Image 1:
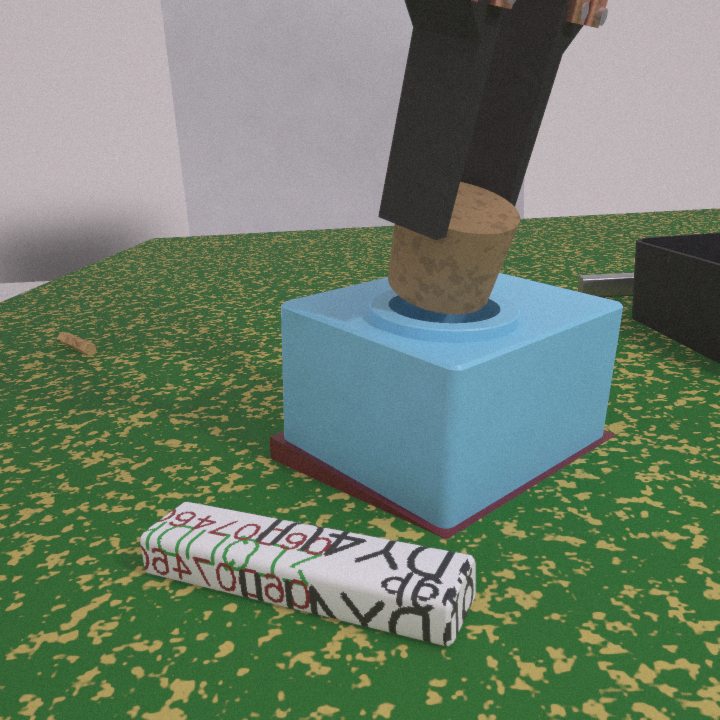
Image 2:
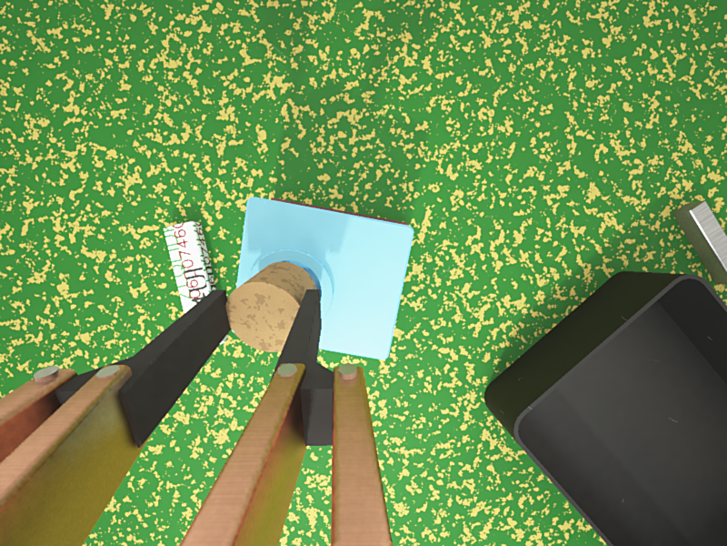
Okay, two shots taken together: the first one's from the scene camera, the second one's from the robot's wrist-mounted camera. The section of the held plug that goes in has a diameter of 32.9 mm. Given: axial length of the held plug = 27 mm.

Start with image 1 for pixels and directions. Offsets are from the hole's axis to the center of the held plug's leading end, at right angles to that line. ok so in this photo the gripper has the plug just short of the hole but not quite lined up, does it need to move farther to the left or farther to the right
farther to the right

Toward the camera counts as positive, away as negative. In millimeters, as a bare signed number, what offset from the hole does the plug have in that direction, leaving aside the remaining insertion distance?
-1.4

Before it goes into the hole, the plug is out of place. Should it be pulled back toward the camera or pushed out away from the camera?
Pulled back

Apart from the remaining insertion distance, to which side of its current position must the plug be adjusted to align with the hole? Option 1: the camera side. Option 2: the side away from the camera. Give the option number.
1

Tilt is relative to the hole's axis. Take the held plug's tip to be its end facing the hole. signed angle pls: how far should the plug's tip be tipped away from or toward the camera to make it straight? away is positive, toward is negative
-14°

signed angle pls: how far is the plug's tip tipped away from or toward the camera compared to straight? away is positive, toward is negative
+14°

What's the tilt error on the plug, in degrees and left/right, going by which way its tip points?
10° left
